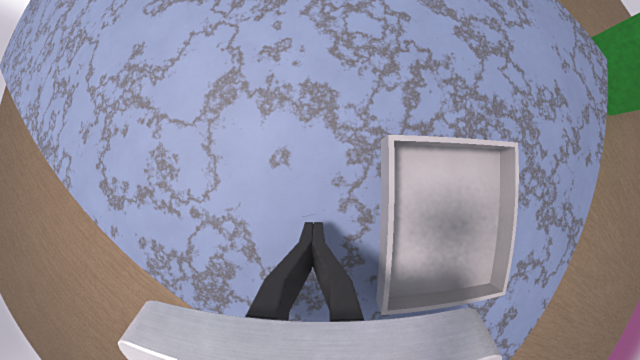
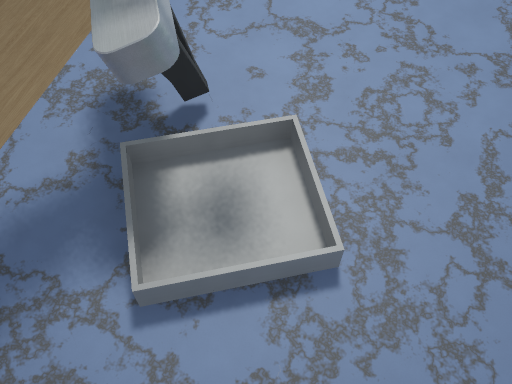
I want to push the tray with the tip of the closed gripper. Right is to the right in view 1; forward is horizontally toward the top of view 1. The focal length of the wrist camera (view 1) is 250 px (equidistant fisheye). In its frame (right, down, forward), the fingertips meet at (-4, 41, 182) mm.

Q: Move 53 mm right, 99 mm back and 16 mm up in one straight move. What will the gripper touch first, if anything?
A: Nothing
